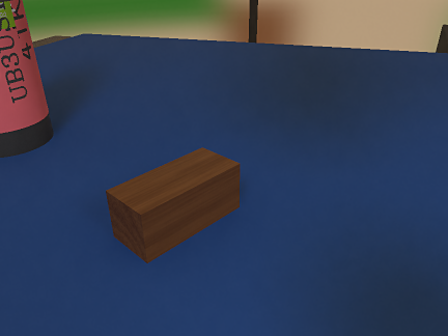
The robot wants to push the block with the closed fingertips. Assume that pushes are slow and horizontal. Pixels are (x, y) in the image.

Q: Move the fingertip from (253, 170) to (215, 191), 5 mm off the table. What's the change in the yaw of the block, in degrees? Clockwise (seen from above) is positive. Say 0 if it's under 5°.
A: 0
